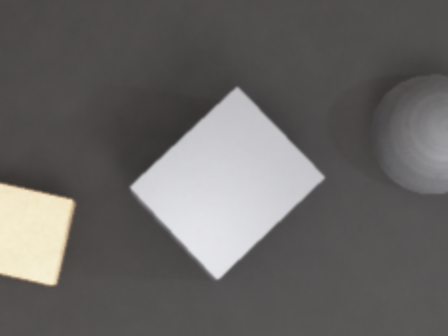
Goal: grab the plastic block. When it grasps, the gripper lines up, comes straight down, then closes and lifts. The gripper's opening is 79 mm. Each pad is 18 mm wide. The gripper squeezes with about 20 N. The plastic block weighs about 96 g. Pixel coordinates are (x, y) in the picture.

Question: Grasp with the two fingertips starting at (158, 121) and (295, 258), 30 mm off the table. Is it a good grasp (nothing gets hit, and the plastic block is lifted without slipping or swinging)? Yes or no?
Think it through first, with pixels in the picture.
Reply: Way in: clear.
The fingers overlap it by 4 mm from their tips.
Width at the pads: 51 mm
Once gripped, the pads press on it head-on.
Weight: about 96 g
Center of mass: (225, 186), 2 mm horizontally from the middle of where it's gripped
The pads can hold that.
Answer: Yes
